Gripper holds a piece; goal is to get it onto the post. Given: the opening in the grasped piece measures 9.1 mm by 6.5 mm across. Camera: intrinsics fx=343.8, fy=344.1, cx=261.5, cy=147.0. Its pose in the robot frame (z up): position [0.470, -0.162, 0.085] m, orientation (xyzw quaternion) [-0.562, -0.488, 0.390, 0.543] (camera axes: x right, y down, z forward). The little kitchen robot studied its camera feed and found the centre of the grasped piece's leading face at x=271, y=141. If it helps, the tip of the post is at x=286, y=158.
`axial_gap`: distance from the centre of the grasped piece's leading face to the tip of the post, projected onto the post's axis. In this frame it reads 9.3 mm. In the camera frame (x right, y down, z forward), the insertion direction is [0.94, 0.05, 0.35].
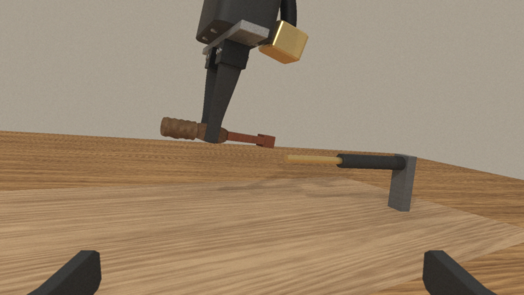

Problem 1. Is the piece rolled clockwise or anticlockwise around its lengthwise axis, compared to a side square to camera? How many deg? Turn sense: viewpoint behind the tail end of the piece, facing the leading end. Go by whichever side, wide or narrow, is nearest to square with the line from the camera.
Unclear from this view: somewhere between 14 degrees clockwise and 18 degrees anticlockwise. A closer look or another angle would help.
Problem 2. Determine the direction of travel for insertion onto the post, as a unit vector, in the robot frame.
[-0.13, 0.99, 0.00]
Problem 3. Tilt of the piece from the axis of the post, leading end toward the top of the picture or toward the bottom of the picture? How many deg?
down, 4 degrees
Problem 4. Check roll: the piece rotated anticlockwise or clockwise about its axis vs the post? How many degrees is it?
Can't tell exactly from this view: somewhere between 25 degrees clockwise and 8 degrees anticlockwise. I'd look again from closer, or from another side.
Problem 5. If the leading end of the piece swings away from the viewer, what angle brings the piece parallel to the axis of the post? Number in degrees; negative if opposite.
-8
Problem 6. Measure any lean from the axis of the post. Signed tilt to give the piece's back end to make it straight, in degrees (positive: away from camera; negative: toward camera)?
+8°
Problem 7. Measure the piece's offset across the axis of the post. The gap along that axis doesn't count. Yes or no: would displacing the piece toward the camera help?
Yes
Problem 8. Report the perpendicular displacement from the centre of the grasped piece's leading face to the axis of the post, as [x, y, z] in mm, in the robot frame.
[14.5, 1.8, -12.2]
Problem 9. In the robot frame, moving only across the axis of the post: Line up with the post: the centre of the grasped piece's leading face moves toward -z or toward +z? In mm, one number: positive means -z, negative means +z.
12.2
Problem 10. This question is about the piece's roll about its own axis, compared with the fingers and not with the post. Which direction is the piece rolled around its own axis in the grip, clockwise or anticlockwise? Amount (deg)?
Unclear from this view: somewhere between 10 degrees clockwise and 22 degrees anticlockwise. I'd look again from closer, or from another side.
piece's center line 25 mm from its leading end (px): x=246, y=138
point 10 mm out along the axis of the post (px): x=275, y=158
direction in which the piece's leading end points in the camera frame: [0.88, 0.12, 0.47]
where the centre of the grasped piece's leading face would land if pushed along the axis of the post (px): x=280, y=142
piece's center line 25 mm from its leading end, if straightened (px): x=244, y=140
